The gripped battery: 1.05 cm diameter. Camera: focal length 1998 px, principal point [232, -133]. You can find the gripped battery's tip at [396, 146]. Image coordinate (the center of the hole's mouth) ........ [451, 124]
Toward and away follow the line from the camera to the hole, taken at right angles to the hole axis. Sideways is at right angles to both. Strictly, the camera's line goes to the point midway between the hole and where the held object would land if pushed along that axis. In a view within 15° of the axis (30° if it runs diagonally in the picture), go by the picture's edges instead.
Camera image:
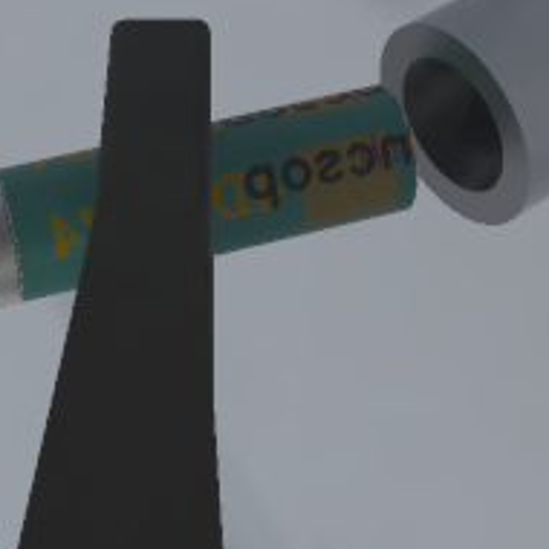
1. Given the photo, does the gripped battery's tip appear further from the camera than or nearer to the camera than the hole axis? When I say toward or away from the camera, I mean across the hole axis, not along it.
Further
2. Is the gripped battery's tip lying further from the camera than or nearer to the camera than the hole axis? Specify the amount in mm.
3.9 mm further
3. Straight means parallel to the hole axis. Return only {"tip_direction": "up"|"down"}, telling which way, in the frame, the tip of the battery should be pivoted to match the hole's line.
{"tip_direction": "up"}
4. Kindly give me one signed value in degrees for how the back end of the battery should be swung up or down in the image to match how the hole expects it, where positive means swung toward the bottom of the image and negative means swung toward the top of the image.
+15°
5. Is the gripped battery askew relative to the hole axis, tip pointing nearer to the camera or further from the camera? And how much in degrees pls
13° nearer
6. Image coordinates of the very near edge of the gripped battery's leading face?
[411, 133]
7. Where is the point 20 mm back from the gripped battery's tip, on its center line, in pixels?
[162, 200]
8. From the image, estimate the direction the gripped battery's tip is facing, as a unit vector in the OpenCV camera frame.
[0.95, -0.18, 0.24]
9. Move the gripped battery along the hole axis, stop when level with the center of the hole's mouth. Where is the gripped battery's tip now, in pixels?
[425, 129]
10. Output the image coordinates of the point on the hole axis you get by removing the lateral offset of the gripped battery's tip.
[421, 141]
